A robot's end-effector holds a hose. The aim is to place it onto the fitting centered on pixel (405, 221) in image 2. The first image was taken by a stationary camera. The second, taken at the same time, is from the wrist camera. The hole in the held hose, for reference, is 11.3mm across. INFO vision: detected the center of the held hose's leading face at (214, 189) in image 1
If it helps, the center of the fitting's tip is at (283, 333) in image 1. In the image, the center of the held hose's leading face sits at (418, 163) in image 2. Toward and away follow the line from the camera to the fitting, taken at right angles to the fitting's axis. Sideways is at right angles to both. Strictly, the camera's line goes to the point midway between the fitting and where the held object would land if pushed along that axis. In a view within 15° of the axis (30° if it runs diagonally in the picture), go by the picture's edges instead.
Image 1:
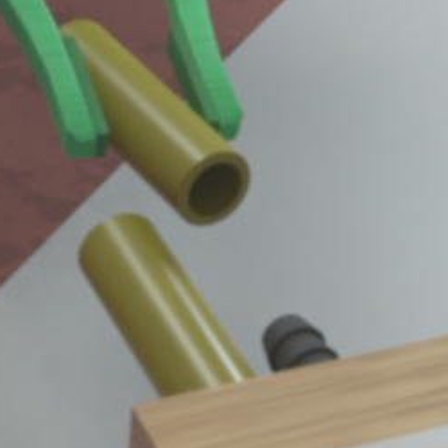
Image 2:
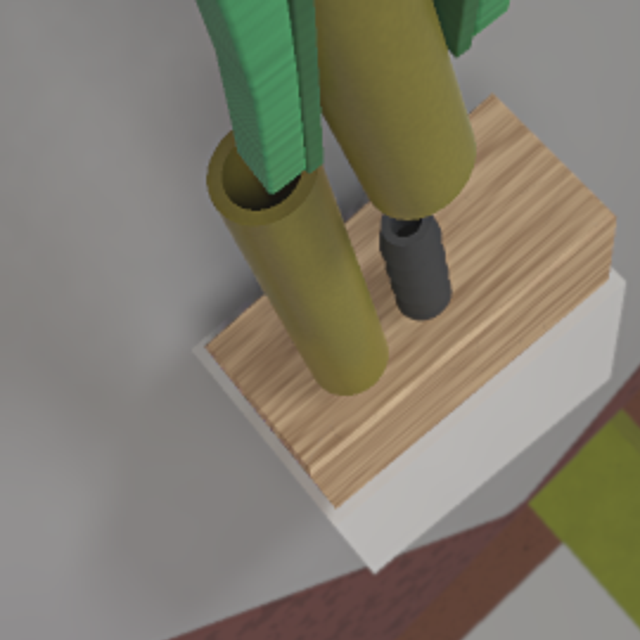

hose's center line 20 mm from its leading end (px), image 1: (159, 137)
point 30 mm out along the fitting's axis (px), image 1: (214, 235)
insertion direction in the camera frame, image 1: [0.38, 0.53, -0.76]
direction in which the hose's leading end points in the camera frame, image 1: [0.50, 0.47, -0.73]
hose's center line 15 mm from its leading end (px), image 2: (385, 85)
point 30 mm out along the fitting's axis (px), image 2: (371, 83)
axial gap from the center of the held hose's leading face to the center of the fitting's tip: 28 mm
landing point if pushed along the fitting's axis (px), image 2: (442, 278)
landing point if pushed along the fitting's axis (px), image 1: (280, 280)

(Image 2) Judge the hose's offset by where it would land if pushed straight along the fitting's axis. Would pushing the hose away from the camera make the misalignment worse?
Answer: No

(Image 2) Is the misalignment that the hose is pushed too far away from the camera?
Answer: No

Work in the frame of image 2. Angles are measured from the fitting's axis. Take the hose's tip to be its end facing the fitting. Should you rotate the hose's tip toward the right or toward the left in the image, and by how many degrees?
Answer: Toward the left, 7°
